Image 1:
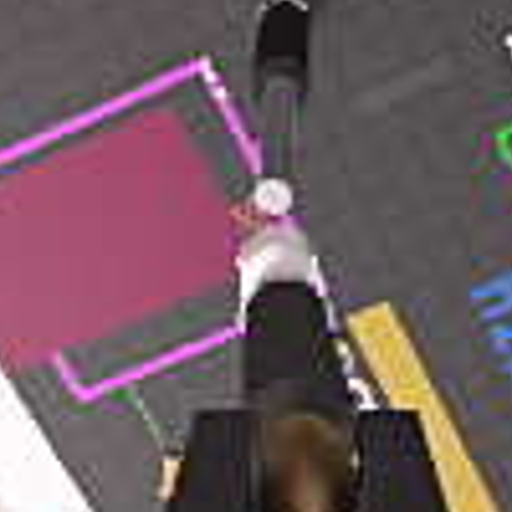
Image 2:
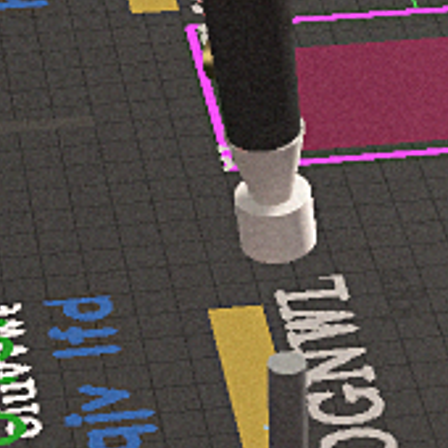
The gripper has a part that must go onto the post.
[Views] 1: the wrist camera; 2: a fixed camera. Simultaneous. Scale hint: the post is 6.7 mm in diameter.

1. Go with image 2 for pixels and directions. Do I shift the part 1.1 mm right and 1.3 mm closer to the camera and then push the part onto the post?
Not yet. Tilt the part's rear end 6 degrees right and 4 degrees farther from the camera, pivoting on its leading end. Then make that move, and push it straight on.
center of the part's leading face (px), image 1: (277, 261)
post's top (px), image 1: (273, 196)
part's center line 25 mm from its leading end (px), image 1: (285, 325)
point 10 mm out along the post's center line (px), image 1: (271, 220)
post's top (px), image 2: (286, 362)
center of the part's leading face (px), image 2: (278, 241)
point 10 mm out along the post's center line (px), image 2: (286, 313)
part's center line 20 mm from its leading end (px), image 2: (265, 141)
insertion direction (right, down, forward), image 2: [-0.04, 0.75, 0.66]
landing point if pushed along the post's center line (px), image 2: (280, 358)
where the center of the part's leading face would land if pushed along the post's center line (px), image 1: (280, 201)
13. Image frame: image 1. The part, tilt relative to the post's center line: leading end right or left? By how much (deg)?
4 degrees left
